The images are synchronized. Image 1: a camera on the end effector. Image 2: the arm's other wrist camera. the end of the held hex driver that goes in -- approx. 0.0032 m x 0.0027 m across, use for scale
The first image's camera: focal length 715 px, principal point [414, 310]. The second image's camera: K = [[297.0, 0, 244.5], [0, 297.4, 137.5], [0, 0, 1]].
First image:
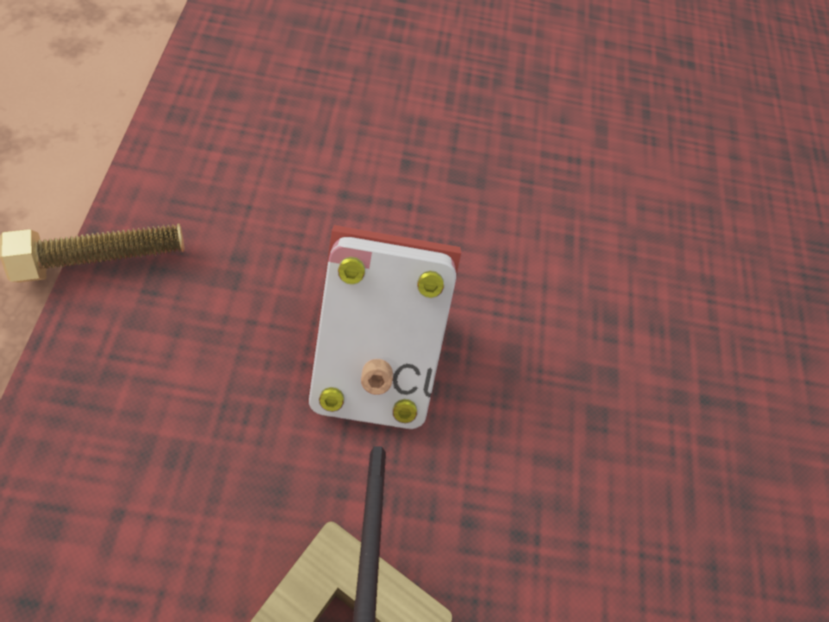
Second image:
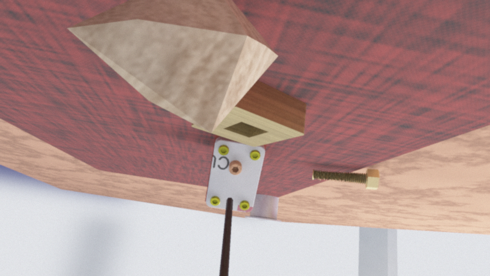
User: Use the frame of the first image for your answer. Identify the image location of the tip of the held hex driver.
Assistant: [378, 451]
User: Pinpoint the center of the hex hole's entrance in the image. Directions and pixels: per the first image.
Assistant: [376, 382]
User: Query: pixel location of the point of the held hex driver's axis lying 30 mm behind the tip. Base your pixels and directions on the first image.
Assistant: [369, 557]
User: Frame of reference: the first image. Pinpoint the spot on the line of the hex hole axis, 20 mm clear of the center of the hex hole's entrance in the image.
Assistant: [370, 428]
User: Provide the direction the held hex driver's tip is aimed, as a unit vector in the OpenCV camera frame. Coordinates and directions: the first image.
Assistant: [0.00, -0.37, 0.93]
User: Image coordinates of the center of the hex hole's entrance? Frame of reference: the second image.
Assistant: [235, 169]
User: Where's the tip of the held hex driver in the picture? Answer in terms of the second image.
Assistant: [229, 199]
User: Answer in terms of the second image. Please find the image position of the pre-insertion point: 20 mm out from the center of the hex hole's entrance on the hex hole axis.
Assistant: [234, 187]
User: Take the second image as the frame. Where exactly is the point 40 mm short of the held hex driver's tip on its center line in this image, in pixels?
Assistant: [224, 264]
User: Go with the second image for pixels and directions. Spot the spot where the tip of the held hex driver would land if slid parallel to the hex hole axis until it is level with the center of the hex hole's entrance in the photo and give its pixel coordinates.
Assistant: [231, 171]
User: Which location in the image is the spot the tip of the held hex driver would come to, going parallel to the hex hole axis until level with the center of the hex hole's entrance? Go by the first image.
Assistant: [385, 378]
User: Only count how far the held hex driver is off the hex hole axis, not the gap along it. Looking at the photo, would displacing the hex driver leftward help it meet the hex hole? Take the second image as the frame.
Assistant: No
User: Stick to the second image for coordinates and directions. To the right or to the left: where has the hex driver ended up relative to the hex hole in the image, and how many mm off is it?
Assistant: To the left, 2.0 mm
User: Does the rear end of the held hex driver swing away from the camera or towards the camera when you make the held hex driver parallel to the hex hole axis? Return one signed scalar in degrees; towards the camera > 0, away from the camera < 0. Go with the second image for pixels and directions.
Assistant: +1
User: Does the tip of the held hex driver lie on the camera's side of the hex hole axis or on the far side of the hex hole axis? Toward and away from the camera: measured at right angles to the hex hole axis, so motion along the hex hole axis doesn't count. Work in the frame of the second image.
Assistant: far side
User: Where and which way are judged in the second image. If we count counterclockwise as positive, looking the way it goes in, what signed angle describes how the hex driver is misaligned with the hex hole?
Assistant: 10°
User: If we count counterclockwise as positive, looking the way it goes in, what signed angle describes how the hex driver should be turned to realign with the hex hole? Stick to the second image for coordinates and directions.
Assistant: -10°
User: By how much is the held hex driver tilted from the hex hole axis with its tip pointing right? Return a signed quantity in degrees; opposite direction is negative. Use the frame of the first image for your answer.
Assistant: 0
